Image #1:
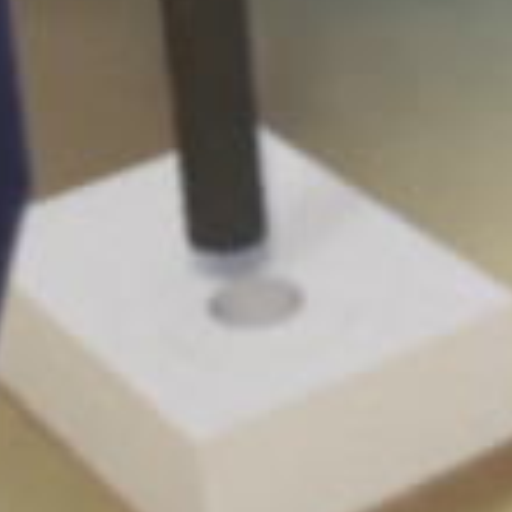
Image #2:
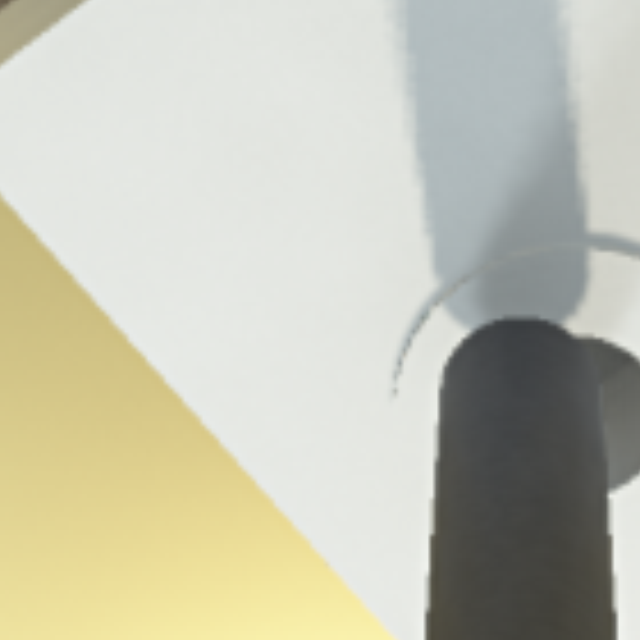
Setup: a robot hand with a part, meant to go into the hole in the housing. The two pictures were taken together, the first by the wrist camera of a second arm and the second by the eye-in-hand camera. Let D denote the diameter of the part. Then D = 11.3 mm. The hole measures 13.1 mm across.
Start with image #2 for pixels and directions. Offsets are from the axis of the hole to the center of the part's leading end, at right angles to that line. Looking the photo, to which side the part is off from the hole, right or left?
Left
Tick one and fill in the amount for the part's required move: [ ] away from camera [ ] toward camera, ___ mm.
Away from camera, 6 mm
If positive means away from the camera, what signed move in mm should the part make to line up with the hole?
+6 mm
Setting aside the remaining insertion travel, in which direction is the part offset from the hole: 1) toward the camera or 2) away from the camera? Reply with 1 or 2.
1
